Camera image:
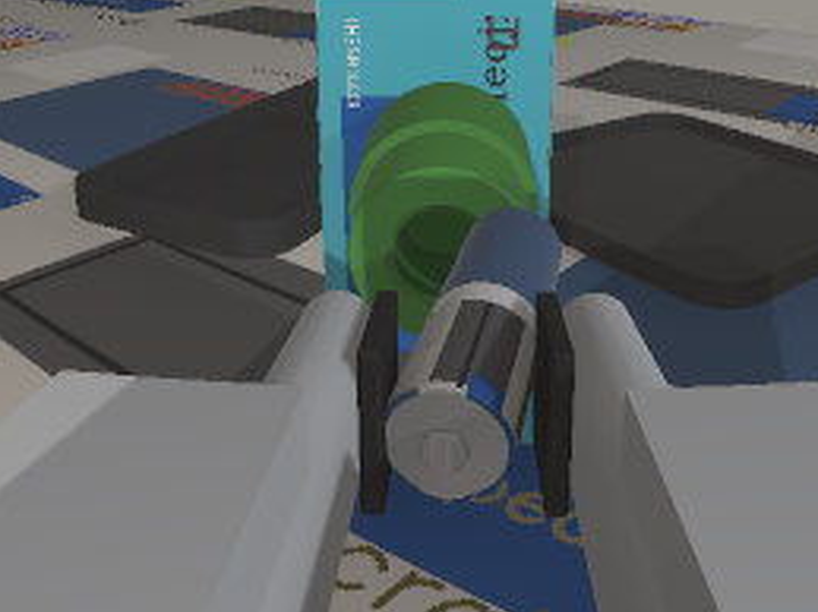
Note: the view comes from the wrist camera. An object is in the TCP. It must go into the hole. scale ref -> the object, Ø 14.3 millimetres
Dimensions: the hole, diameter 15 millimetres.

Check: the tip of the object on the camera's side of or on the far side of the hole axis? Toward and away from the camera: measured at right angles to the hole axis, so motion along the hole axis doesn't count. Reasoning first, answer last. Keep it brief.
Tip at (513, 251), hole at (440, 257)
Gap along the axis ≈ 5.9 mm
Pushed straight in, it lands at (512, 235)
Its miss has a component of 20.5 px towards the camera
Scale that way ≈ 5.96 px/mm
Offset = 20.5 / 5.96 = 3.4 mm
Answer: Camera's side
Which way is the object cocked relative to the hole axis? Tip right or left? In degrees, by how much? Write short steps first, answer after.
Tip at (513, 251)
50 mm back along its center line: (445, 446)
If it were straight, that would be at (534, 448)
The difference has a component of 89.2 px left
At about 9.99 px/mm, that's 89.2 / 9.99 = 8.9 mm
Its back end leans asin(8.9 / 50) = 10° that way, so its tip points right
Answer: 10° right
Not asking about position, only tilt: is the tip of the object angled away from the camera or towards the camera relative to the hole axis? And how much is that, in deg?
0°
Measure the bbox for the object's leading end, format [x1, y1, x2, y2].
[466, 206, 562, 294]
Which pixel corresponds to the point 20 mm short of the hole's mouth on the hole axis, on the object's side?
(436, 316)
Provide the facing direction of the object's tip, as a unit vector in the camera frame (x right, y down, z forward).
[0.17, -0.27, 0.95]
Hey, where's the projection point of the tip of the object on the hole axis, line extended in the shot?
(439, 273)
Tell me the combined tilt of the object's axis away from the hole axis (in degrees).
10
